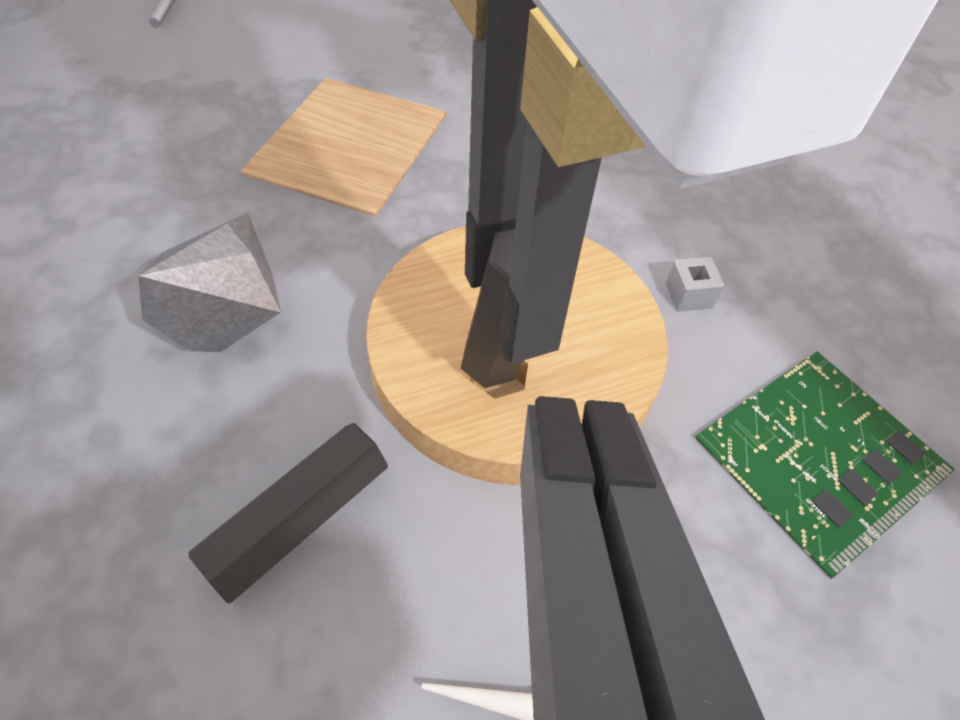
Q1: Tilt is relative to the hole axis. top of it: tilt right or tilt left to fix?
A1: left
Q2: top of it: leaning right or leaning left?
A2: right
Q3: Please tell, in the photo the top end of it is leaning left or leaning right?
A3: right
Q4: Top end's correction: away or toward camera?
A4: away
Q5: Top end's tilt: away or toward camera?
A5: toward
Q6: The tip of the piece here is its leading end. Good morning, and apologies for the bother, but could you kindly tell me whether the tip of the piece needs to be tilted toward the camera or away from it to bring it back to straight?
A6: Toward
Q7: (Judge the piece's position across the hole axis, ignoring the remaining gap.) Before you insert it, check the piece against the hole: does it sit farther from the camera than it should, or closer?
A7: Farther
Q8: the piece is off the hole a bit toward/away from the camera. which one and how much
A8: away, 1.7 mm
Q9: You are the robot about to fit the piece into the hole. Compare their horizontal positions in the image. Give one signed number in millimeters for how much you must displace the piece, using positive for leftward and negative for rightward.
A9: -3.9 mm
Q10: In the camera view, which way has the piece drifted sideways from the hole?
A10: To the left
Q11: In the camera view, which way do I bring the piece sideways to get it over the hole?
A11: To the right
